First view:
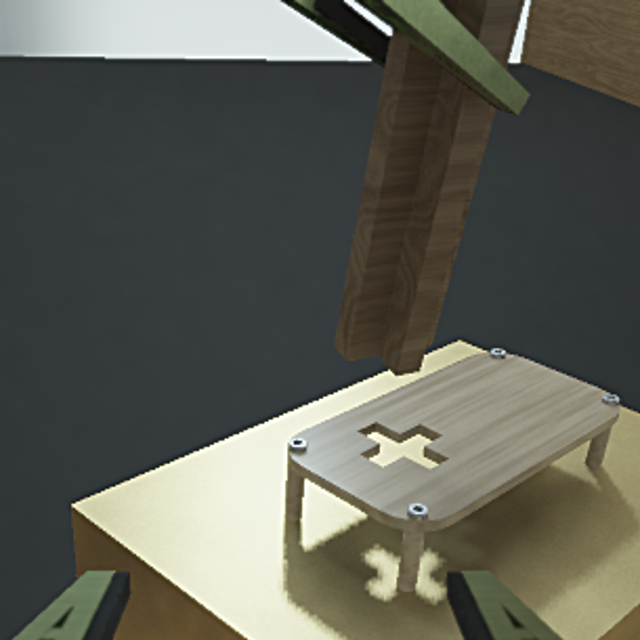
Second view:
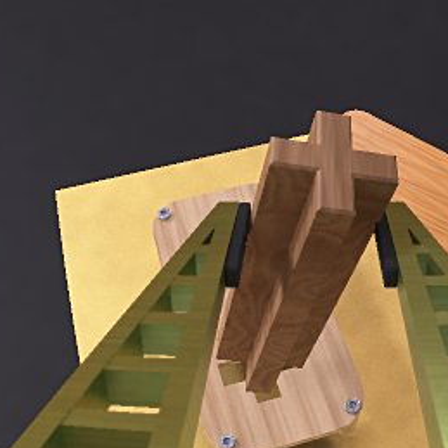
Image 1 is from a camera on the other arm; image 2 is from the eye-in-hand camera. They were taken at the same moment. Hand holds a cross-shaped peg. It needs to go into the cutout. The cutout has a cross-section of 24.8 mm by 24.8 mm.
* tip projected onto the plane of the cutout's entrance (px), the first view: (370, 454)
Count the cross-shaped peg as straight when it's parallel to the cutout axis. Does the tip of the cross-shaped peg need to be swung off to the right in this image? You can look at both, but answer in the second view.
Yes.
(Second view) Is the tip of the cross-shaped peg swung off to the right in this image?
No.
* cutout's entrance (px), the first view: (402, 444)
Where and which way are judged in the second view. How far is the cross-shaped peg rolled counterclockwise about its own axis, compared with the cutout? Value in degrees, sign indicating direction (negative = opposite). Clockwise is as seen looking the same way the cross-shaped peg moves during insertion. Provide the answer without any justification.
-19
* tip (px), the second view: (259, 353)
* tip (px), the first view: (382, 347)
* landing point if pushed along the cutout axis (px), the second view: (262, 396)
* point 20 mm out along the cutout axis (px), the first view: (411, 375)
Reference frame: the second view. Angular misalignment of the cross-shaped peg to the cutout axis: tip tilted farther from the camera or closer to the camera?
farther
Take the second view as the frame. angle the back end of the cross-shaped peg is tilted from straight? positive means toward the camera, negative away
+2°
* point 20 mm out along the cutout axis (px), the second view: (256, 336)
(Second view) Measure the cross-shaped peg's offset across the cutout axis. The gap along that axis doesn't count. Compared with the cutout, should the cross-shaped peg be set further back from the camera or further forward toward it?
Further back
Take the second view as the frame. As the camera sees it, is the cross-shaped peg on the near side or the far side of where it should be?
the near side
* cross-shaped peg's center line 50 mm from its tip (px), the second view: (297, 257)
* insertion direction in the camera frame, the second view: [-0.03, 0.68, 0.73]
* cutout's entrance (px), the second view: (258, 365)
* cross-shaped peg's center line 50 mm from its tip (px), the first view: (429, 142)
